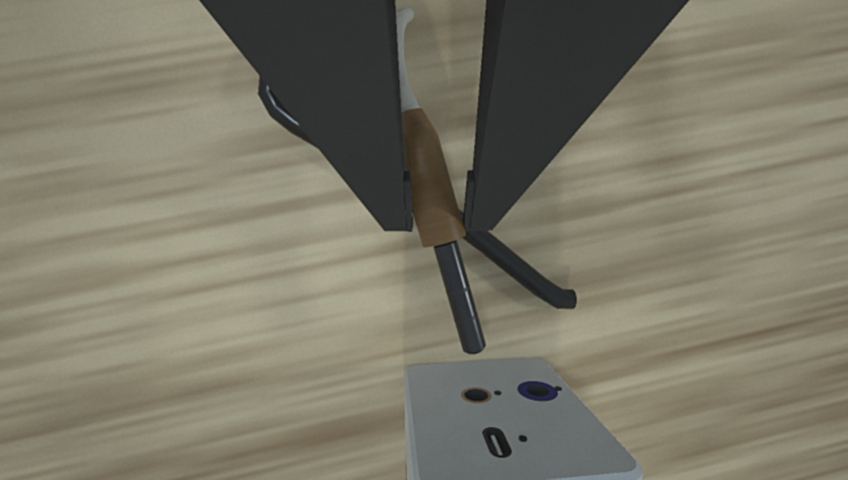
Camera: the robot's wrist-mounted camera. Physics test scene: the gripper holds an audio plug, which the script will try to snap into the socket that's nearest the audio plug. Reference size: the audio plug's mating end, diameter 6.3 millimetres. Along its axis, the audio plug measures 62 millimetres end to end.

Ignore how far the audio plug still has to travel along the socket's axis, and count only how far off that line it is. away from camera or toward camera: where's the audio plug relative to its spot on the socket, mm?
toward camera, 4.7 mm
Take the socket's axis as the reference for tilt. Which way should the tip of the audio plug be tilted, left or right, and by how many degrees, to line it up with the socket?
Left, 15 degrees
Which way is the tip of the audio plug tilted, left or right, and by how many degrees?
Right, 15 degrees
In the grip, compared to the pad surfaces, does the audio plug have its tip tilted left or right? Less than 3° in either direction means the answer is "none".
Right
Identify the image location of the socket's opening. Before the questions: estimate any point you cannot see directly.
[476, 395]
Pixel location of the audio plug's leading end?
[475, 350]
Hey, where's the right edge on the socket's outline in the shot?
[488, 395]
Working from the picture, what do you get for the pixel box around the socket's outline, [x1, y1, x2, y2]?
[464, 388, 488, 401]
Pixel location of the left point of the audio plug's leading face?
[467, 352]
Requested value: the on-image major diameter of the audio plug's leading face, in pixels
17
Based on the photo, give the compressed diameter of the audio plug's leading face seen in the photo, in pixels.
7
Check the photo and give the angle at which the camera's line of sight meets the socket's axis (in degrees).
61
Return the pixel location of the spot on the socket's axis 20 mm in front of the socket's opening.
[476, 325]
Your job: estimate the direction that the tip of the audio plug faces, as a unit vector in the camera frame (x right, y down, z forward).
[0.28, 0.96, 0.10]
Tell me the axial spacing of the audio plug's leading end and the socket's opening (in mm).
15.0
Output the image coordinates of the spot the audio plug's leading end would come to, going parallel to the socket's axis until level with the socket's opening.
[475, 404]
